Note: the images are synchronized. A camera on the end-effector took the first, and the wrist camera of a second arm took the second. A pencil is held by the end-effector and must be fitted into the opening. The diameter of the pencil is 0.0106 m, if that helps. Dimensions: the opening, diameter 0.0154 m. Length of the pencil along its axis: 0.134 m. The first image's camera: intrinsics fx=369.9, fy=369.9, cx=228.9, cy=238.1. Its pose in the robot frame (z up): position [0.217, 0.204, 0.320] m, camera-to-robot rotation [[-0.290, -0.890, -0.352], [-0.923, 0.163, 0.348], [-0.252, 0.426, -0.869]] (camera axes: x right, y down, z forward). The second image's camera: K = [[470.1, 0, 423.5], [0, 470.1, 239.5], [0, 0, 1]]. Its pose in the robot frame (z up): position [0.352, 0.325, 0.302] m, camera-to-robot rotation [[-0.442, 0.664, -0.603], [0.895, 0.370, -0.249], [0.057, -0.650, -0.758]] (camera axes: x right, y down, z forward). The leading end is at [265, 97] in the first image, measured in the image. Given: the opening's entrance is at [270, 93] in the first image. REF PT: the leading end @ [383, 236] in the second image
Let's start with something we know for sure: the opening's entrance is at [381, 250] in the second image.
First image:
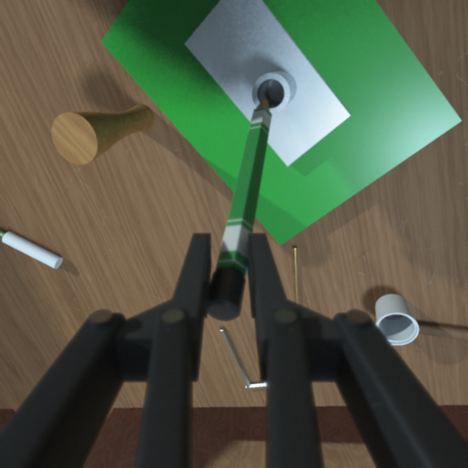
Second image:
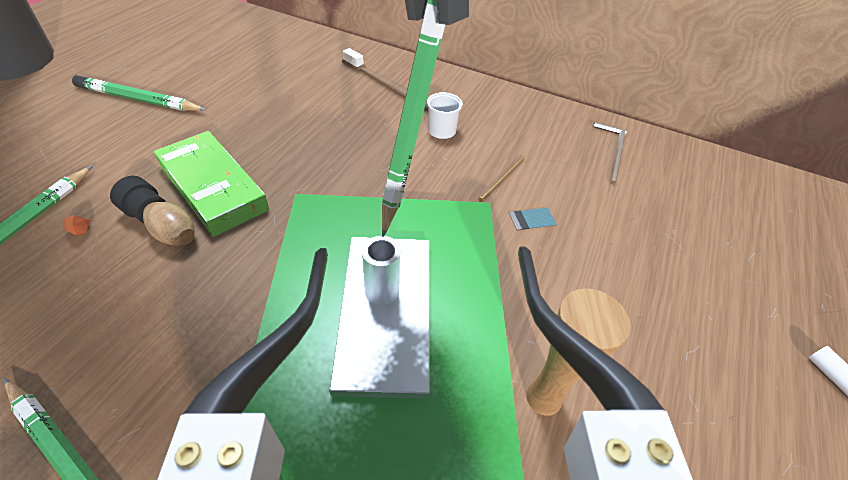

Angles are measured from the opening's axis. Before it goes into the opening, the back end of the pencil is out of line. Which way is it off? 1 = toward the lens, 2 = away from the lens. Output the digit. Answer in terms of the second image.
2

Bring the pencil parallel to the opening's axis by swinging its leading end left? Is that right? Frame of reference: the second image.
no

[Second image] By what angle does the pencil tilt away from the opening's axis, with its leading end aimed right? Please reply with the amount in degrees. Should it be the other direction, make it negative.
-12

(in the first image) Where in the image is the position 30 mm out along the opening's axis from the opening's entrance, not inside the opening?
[261, 99]

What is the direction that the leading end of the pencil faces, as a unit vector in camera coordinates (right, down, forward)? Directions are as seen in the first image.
[0.16, -0.72, 0.67]

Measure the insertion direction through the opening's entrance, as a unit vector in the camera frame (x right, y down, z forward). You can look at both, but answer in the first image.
[0.25, -0.43, 0.87]

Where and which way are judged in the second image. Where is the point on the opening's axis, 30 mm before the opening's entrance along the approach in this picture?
[380, 212]

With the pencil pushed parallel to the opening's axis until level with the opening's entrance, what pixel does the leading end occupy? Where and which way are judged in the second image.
[383, 250]

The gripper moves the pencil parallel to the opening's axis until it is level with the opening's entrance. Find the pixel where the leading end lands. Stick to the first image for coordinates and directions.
[269, 95]

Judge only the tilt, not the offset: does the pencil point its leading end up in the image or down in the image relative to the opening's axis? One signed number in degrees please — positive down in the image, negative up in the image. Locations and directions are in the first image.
-21
